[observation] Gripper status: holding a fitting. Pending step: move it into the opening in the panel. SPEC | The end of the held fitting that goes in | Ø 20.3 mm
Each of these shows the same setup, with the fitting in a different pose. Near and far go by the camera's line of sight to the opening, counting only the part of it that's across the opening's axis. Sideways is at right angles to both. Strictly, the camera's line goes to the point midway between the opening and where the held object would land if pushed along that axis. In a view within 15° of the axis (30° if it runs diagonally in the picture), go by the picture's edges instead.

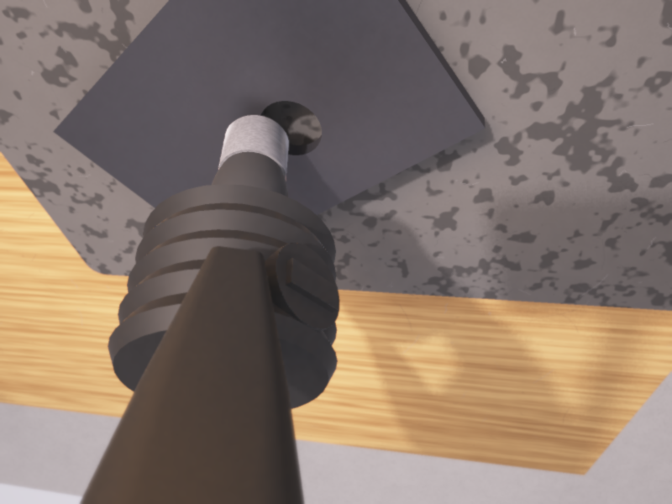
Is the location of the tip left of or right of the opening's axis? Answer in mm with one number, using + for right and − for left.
-8.3
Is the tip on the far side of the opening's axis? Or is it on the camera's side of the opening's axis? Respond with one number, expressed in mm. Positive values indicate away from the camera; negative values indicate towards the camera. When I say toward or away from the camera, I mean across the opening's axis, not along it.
6.1
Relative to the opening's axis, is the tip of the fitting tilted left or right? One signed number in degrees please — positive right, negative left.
-10
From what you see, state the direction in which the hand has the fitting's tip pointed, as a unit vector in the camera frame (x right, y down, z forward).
[-0.01, -0.78, 0.62]

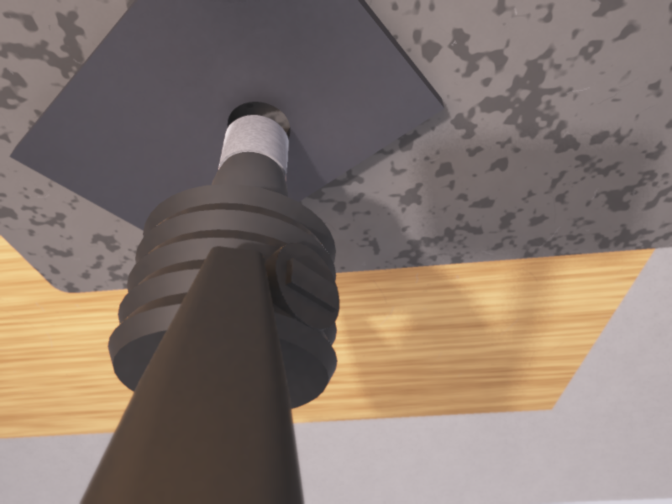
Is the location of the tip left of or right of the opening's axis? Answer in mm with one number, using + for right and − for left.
0.0
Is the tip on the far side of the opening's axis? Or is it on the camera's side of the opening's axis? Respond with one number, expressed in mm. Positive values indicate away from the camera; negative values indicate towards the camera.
0.0
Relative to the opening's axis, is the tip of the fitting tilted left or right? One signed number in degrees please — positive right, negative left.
0
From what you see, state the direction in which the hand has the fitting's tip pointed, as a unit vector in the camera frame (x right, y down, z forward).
[-0.01, -0.78, 0.62]

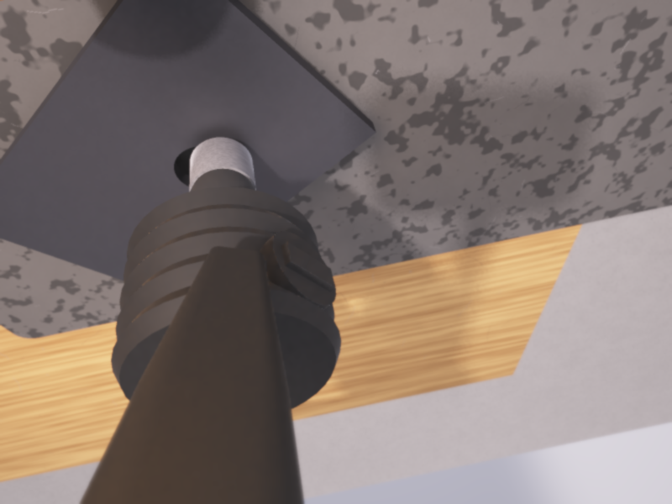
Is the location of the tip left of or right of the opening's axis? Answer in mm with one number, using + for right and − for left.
5.5
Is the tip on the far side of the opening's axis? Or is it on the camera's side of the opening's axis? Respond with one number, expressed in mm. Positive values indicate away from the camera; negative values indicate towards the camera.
-6.7
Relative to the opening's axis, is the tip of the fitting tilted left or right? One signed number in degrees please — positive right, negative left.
0
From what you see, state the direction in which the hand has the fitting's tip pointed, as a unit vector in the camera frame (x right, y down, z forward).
[-0.19, -0.70, 0.69]

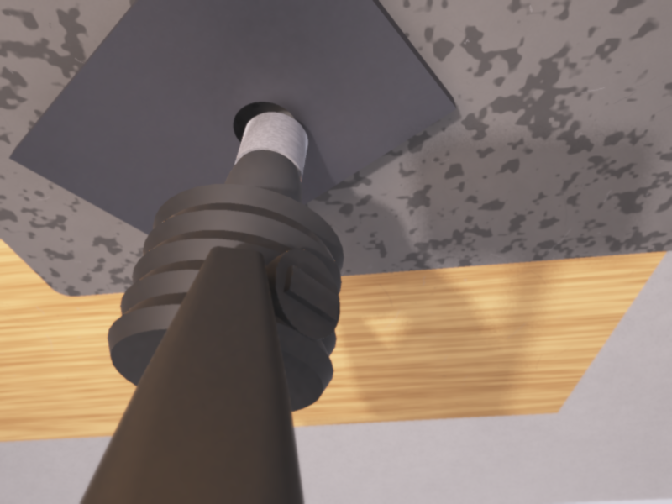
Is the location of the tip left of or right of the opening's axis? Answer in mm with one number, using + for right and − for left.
3.8
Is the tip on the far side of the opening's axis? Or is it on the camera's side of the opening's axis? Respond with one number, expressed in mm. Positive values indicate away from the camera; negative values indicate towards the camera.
0.5
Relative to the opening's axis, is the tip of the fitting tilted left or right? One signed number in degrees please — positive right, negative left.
5
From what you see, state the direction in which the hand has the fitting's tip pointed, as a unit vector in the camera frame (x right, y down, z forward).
[0.08, -0.79, 0.61]
